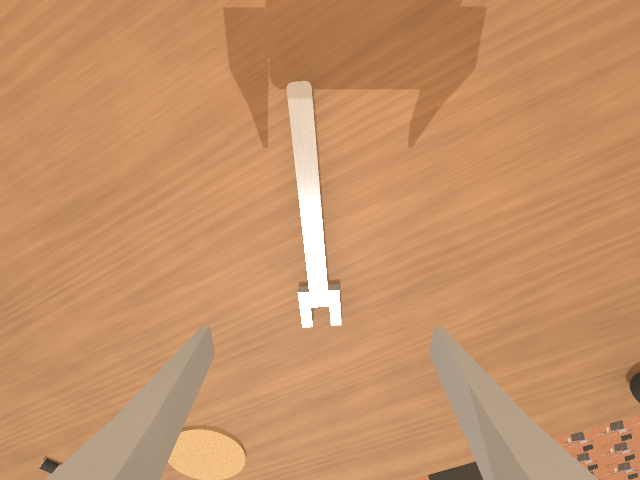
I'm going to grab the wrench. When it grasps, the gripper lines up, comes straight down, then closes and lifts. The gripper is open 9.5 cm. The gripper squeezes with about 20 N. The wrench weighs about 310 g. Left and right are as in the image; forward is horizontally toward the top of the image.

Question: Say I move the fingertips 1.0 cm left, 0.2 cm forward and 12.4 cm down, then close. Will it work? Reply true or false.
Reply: true

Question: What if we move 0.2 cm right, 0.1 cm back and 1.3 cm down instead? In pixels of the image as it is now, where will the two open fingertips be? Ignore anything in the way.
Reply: [226, 322] and [426, 323]

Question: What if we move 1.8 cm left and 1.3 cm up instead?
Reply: [155, 363] and [398, 364]

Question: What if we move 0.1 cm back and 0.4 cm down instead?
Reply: [216, 335] and [429, 336]

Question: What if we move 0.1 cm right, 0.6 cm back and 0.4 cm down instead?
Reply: [219, 343] and [428, 344]
